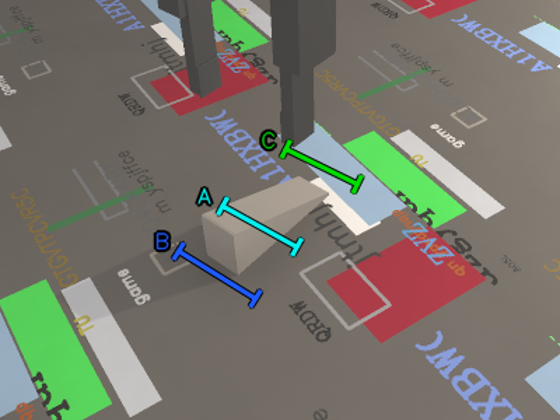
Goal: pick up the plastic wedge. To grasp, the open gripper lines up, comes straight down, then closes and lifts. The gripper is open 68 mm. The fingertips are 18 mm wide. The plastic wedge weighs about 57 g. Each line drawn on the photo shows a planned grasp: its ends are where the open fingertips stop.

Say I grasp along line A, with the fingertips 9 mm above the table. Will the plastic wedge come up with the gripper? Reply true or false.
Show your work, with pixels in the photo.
Open fingertips: (222, 206) and (296, 247)
Way in: clear.
The fingers overlap it by 21 mm from their tips.
Width at the pads: 29 mm
Once gripped, the pads press on it head-on.
Weight: about 57 g
Center of mass: (256, 222), 1 mm horizontally from the middle of where it's gripped
The pads can hold that.
Answer: true
